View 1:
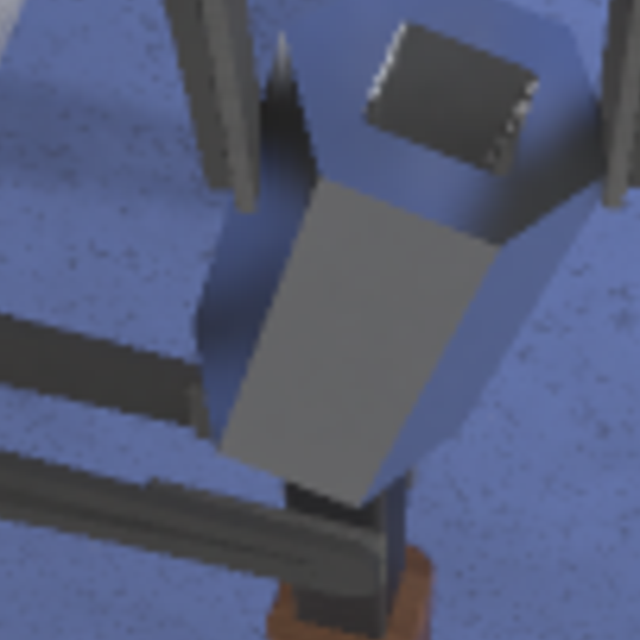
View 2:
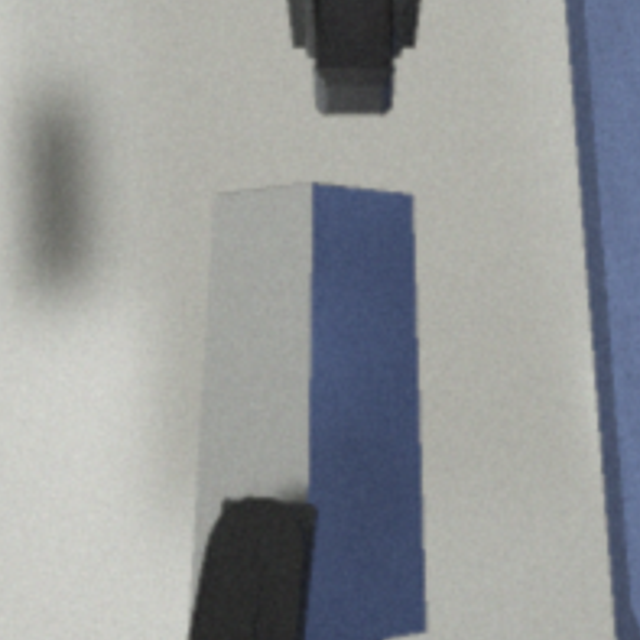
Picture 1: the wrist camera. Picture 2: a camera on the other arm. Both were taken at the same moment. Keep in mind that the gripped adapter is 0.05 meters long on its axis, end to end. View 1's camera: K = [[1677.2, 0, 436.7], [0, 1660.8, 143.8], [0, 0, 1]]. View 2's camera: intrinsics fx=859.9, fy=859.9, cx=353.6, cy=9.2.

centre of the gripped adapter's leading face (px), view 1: (326, 377)
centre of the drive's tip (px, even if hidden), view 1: (345, 421)
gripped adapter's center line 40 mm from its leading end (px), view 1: (423, 161)
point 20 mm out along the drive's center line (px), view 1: (341, 323)
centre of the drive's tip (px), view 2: (354, 100)
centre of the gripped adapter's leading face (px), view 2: (315, 203)
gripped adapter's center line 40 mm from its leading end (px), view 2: (311, 524)
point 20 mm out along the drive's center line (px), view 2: (354, 221)
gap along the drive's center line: 17.4 mm
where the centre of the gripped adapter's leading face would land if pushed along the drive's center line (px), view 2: (318, 100)
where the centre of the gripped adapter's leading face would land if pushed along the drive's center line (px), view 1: (330, 460)
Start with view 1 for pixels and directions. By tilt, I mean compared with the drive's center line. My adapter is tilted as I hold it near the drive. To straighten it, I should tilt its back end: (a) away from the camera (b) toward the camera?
a
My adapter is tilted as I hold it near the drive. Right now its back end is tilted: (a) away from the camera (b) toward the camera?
b
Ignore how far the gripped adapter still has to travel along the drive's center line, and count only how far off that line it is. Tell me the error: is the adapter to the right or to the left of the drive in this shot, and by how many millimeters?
To the left, 1.9 millimeters
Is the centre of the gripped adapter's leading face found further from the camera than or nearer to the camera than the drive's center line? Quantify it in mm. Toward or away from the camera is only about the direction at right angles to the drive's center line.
nearer, 5.2 mm
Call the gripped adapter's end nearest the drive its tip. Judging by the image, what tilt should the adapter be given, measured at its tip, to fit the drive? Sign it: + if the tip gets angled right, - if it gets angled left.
14°
